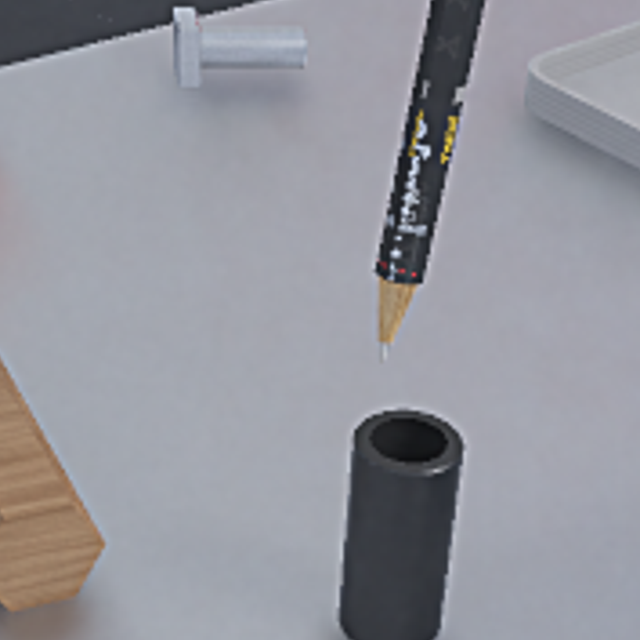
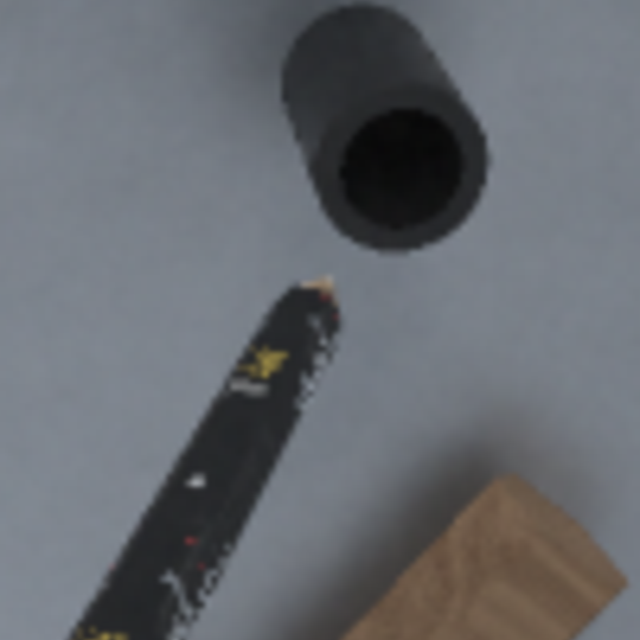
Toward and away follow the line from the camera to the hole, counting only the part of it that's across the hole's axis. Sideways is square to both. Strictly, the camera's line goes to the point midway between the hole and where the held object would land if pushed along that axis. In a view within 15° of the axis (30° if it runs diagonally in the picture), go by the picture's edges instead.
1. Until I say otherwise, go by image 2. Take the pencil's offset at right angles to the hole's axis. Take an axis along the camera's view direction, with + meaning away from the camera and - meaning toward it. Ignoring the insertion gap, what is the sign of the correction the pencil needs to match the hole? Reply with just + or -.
-
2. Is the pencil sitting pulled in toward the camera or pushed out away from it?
Pushed out away from the camera, 5.8 mm.
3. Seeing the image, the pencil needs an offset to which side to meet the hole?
The right
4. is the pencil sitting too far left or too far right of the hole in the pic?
too far left
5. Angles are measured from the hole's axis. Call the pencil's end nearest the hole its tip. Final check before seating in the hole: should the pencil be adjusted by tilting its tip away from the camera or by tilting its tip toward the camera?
It should be adjusted by tilting its tip 7° toward the camera.
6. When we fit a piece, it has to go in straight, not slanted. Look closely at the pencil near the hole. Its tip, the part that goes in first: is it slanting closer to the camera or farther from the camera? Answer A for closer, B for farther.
B
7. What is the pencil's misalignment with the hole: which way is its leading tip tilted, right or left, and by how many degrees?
Right, 14 degrees
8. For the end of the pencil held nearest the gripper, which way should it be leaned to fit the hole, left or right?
right
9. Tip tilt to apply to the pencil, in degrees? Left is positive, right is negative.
+14°
